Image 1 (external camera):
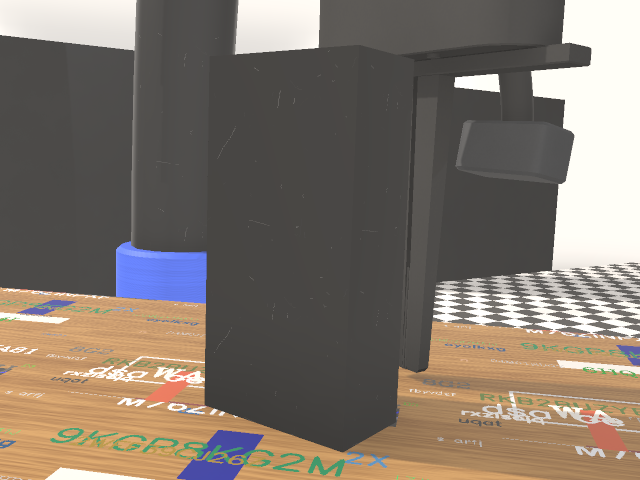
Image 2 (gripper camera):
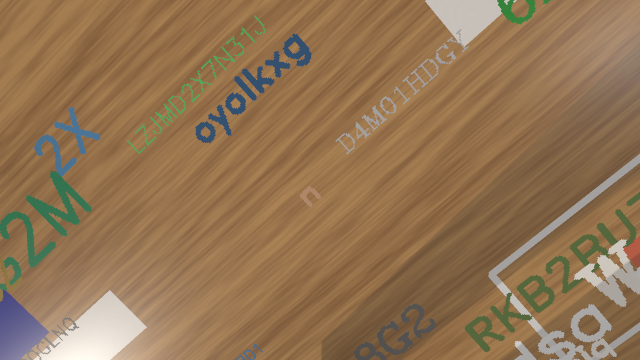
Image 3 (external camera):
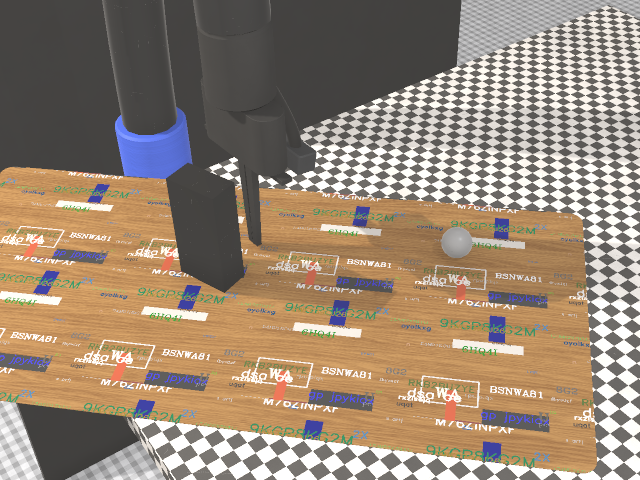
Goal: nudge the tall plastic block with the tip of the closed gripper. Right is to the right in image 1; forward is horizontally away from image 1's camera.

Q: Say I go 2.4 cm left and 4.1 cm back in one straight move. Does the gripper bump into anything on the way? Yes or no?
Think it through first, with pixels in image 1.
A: Path of the gripper's tip: [408, 367] to [356, 400]
Height above the table: 0.5 cm to 0.5 cm
After 3.4 cm, the body of the gripper hits the tall plastic block at [414, 59].
Answer: Yes
